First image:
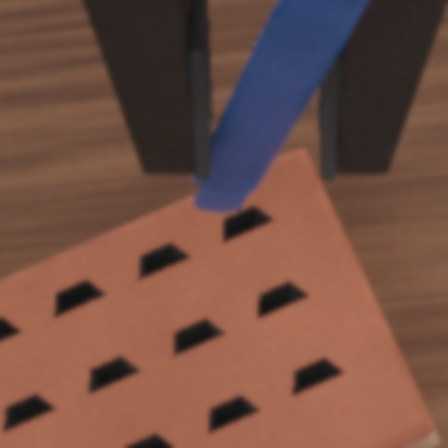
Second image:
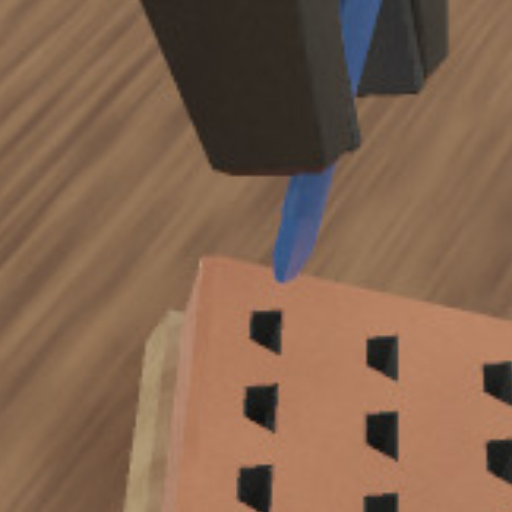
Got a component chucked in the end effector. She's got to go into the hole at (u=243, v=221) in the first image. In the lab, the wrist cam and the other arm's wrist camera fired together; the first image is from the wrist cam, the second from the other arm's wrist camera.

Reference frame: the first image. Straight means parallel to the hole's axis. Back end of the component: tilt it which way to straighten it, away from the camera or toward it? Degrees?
Toward the camera, 7°
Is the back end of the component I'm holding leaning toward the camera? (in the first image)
No.
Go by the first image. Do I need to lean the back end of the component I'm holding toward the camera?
Yes.
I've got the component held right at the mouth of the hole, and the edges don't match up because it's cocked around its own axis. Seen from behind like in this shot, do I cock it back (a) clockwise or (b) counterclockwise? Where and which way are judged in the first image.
b
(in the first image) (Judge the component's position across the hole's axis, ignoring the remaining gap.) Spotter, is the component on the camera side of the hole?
Yes
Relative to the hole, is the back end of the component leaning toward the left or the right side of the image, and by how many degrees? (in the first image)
Toward the right side, 18 degrees
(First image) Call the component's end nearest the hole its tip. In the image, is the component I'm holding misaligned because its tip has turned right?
No
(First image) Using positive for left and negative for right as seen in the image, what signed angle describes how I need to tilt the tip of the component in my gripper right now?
-18°
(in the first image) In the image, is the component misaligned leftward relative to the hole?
Yes
